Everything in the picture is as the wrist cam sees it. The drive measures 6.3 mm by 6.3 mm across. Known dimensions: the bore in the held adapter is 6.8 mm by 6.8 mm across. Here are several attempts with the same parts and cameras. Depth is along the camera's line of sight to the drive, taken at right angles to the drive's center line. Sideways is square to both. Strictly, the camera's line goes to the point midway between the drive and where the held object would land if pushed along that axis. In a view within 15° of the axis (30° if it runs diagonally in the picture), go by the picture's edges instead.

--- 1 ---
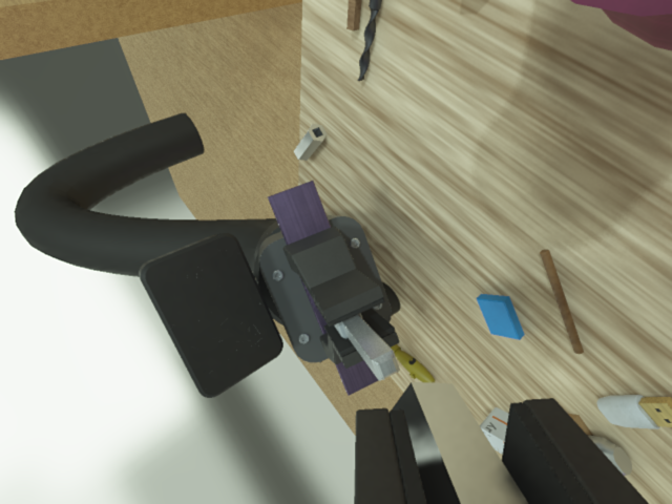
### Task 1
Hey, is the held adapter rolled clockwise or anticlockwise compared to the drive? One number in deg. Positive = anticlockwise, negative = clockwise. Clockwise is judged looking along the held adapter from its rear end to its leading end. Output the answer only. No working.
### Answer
6
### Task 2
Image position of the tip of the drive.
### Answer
[387, 367]

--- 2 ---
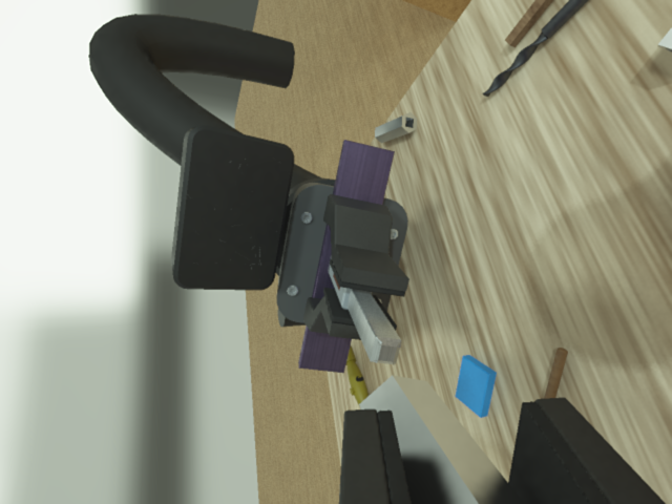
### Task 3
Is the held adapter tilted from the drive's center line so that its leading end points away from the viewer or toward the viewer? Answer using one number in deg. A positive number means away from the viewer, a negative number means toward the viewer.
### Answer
-8
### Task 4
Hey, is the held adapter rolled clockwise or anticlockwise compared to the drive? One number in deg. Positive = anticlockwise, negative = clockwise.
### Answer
21
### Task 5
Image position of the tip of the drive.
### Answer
[387, 353]

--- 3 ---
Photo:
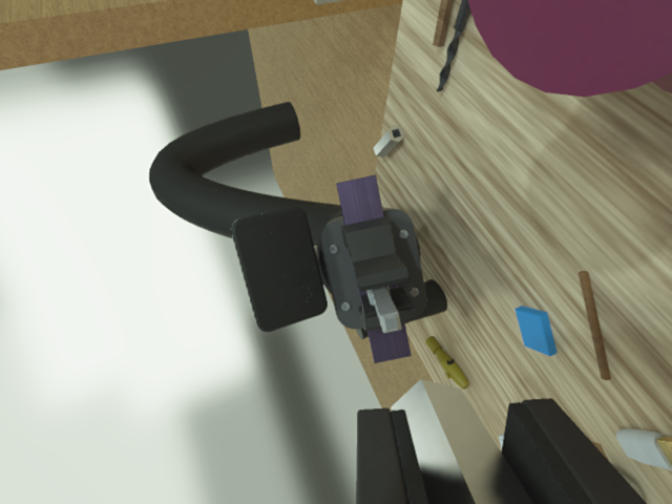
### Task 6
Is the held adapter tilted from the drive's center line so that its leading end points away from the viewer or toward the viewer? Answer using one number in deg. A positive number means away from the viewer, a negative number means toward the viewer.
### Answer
0
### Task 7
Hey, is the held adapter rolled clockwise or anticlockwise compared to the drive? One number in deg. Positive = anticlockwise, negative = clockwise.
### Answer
4
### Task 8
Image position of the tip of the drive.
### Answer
[391, 323]

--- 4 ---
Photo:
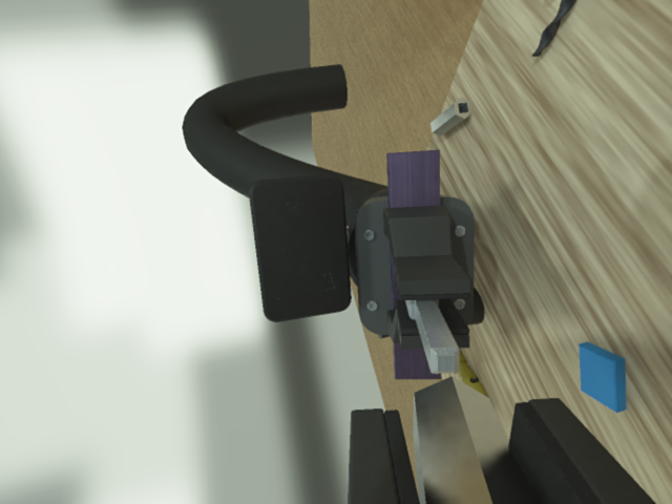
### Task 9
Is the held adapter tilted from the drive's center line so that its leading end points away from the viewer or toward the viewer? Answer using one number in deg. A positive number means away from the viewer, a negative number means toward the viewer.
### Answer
2
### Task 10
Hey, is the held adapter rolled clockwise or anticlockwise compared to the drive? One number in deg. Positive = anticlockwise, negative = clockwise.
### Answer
-3
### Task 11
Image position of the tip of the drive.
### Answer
[446, 363]

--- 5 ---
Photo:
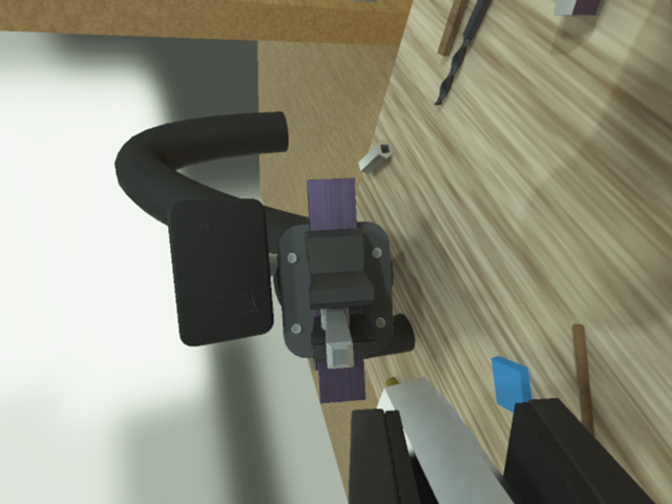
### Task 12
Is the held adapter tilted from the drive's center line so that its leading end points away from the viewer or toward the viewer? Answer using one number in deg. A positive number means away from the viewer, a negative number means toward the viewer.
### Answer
-9
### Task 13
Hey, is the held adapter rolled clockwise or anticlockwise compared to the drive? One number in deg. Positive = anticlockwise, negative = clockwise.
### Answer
-21
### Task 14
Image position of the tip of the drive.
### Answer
[340, 357]

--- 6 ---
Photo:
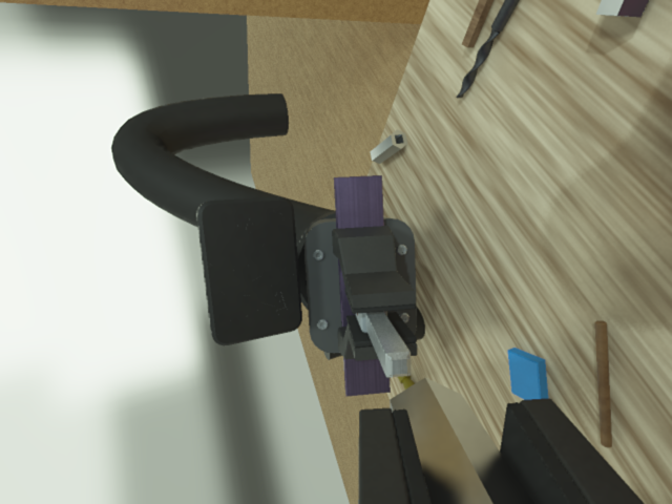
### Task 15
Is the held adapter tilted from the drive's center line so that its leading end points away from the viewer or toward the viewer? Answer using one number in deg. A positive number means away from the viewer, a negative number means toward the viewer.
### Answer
-1
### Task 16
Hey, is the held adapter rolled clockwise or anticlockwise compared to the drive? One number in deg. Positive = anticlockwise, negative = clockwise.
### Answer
0
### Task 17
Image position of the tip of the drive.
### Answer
[399, 366]

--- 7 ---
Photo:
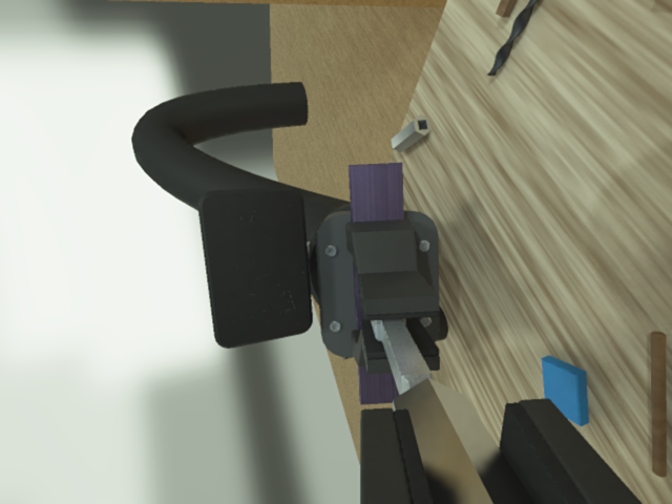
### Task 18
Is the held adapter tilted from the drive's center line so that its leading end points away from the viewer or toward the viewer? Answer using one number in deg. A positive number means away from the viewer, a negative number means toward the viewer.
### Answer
0
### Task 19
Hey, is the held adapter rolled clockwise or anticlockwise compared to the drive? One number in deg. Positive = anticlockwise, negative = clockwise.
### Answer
0
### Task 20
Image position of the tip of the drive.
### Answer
[418, 392]

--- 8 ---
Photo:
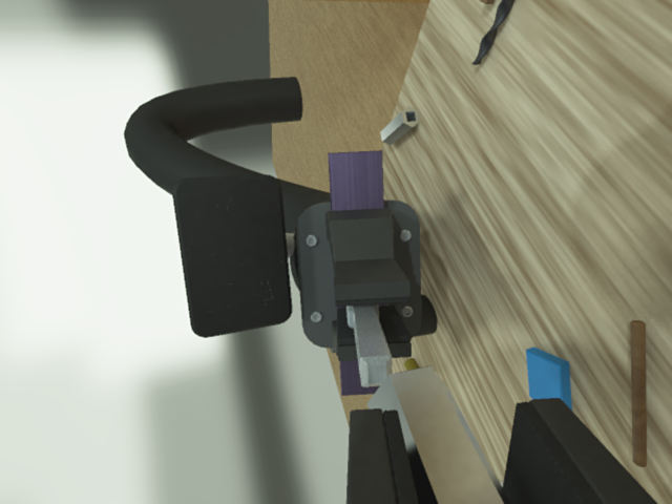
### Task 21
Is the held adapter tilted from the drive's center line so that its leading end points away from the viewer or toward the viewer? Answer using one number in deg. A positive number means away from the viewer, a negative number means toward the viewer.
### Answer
-24
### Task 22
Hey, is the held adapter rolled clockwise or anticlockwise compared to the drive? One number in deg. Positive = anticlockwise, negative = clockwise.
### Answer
-28
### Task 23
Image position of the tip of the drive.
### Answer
[377, 374]
